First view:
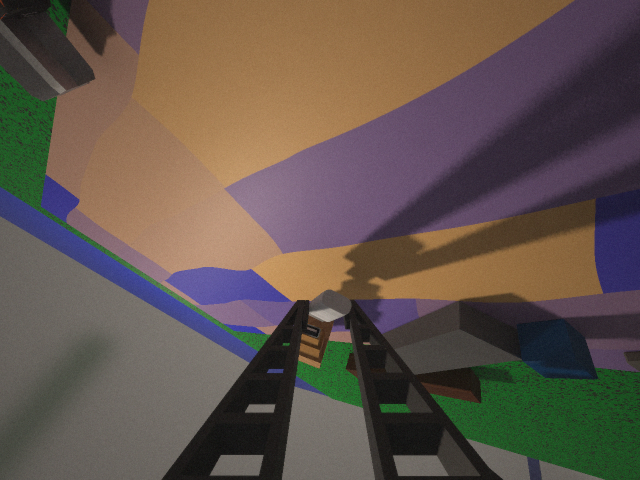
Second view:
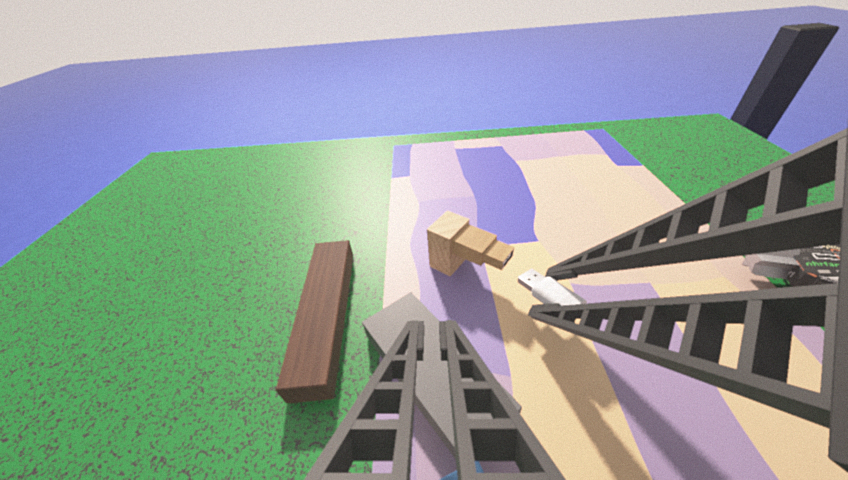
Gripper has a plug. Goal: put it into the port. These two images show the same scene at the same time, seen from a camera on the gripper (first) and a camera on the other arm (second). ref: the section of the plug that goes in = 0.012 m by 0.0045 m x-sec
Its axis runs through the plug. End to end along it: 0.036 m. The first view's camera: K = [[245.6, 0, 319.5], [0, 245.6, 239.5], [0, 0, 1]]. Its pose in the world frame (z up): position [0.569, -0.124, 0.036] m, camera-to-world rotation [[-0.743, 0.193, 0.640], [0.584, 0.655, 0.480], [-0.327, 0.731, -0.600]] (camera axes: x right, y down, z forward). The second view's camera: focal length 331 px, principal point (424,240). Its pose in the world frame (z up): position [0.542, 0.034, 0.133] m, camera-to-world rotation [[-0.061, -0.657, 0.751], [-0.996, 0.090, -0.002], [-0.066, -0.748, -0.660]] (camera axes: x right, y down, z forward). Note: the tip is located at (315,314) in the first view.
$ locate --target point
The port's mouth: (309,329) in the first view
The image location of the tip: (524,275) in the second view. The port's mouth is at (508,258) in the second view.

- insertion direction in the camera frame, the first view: [-0.04, 0.62, 0.78]
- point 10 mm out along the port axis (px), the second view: (523,265)
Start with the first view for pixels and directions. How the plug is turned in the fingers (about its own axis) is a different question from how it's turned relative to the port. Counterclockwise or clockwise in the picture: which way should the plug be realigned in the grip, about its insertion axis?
counterclockwise
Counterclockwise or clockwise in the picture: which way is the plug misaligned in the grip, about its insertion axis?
clockwise
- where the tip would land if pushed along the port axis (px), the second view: (506,267)
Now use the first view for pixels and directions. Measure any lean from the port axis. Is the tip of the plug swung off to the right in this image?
No.
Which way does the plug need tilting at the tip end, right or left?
Right
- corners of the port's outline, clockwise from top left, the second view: (513,249), (512,255), (503,268), (503,262)
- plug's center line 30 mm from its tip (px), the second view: (567,304)
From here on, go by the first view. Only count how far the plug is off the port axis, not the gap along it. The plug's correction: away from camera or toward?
Toward the camera.
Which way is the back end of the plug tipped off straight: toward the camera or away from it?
The back end is tipped toward the camera.
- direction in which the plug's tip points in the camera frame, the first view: [-0.30, 0.42, 0.85]
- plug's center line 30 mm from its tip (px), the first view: (332,304)
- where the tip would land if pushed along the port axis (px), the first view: (314,321)
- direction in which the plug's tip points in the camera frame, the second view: [-0.55, -0.44, 0.71]
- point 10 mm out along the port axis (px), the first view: (309,324)
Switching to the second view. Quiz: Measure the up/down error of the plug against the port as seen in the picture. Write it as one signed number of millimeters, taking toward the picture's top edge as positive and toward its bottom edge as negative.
-5 mm
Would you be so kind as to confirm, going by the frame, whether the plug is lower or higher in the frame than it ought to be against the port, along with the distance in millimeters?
Lower, 5 mm
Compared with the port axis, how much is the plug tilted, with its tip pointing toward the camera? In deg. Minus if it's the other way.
-17
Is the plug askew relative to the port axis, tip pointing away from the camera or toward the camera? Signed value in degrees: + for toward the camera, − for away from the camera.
-17
